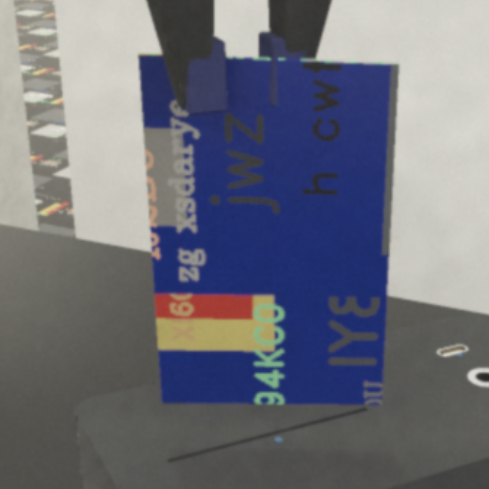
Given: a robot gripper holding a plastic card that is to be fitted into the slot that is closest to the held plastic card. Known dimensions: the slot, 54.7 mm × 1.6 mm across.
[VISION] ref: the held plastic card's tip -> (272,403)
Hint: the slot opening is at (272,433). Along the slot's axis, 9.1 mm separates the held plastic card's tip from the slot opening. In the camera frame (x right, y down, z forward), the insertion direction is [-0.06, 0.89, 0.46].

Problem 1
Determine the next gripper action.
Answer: Roll the plastic card 27° counterclockwise, as seen from its back end. Then push it straight in.
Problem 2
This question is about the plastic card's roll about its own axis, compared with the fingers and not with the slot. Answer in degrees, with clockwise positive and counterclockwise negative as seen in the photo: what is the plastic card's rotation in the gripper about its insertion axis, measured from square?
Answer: +27°
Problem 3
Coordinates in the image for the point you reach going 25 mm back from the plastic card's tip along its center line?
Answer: (272,315)
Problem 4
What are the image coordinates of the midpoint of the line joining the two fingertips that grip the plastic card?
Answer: (243,104)
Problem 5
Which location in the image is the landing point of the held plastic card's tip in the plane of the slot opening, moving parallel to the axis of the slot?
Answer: (272,434)
